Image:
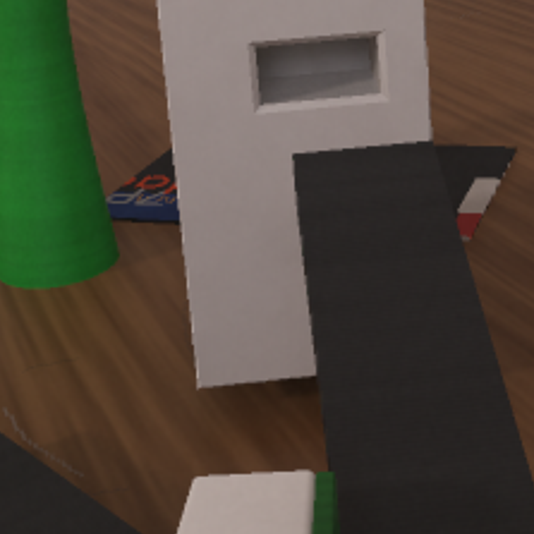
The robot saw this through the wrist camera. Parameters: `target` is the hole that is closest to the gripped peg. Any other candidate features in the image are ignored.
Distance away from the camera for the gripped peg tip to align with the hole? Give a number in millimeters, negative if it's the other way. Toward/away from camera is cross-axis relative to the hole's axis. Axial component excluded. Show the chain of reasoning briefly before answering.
Tip at (363, 173), hole at (319, 72)
Gap along the axis ≈ 32.8 mm
Pushed straight in, it lands at (339, 95)
Its miss has a component of 28.0 px farther from the camera
Scale that way ≈ 6.83 px/mm
Offset = 28.0 / 6.83 = 4.1 mm
Final answer: -4.1
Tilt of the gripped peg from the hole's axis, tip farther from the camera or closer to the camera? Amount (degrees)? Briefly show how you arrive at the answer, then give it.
Tip at (363, 173)
30 mm back along its center line: (402, 361)
If it were straight, that would be at (398, 281)
The difference has a component of 84.0 px farther from the camera
At about 9.79 px/mm, that's 84.0 / 9.79 = 8.6 mm
Its rear end leans asin(8.6 / 30) = 17° that way, so its tip points closer to the camera
Final answer: 17° closer
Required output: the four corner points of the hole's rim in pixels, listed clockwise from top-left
(255, 48), (378, 37), (381, 95), (260, 107)
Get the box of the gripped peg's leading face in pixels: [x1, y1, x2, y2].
[292, 140, 433, 205]
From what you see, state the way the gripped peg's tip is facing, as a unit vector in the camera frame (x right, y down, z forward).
[-0.10, -0.48, 0.87]
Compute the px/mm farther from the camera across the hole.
6.9
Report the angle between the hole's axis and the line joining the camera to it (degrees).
15
